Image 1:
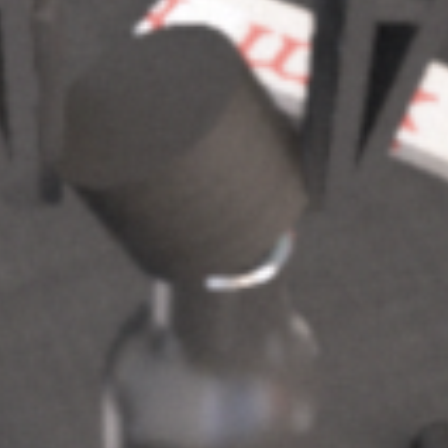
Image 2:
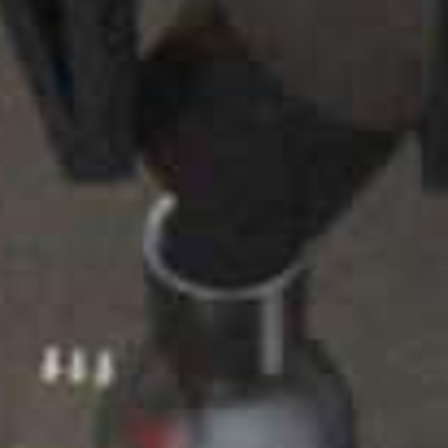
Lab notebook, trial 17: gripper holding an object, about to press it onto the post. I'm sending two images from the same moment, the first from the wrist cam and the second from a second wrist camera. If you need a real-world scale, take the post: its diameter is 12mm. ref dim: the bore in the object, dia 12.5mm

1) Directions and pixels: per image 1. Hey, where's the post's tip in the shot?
x=222, y=229
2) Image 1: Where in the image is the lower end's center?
x=220, y=203
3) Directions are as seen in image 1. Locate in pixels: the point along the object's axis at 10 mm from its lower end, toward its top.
x=161, y=126
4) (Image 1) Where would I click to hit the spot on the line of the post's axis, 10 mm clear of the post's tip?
x=227, y=148
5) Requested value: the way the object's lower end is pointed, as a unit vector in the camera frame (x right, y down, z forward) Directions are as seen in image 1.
[0.48, 0.44, 0.76]
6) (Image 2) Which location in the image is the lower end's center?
x=233, y=150
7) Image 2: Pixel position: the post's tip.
x=226, y=233
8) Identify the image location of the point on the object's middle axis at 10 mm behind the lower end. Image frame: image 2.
x=308, y=54
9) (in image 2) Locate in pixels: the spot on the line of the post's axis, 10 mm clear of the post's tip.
x=227, y=124
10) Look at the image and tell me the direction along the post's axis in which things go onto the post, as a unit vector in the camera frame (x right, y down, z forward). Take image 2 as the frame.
[-0.02, 0.54, 0.84]
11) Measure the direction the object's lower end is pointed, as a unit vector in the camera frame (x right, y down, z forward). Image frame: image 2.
[-0.50, 0.44, 0.74]
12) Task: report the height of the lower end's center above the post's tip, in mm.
5.7 mm
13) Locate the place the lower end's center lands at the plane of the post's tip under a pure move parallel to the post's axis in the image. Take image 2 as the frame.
x=233, y=211
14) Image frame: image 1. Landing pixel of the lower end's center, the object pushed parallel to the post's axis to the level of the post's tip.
x=217, y=249
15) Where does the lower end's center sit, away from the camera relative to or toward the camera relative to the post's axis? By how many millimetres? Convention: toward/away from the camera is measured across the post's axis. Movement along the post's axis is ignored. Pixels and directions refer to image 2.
away, 2.2 mm
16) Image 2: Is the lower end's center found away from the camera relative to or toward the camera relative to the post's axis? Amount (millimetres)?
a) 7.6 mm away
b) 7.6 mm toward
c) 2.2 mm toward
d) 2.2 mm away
d
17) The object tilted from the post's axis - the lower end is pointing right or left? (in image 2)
left
